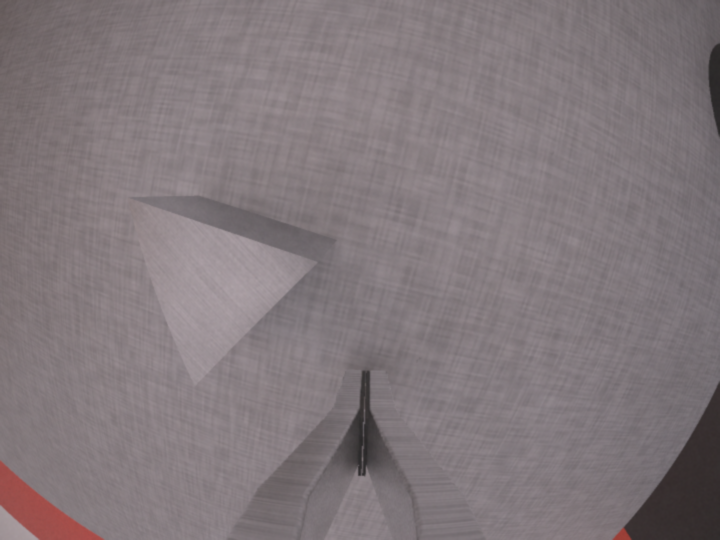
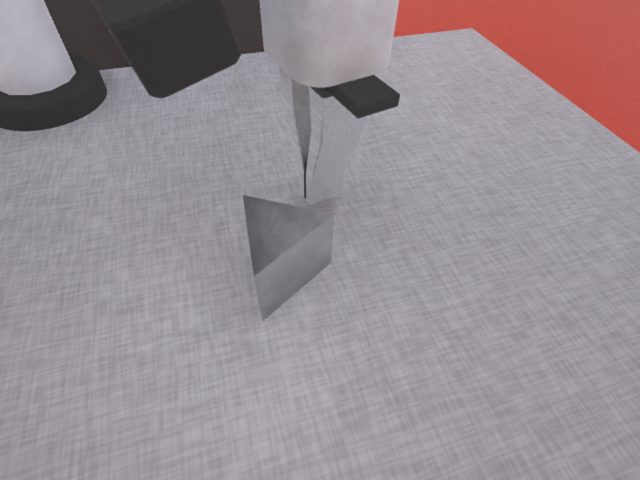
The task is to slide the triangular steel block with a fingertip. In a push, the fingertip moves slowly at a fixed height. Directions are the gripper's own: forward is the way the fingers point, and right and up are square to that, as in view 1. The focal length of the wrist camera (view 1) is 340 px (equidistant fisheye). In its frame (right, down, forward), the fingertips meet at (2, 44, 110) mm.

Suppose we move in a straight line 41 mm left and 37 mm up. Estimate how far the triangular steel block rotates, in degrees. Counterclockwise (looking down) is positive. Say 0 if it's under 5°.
-45
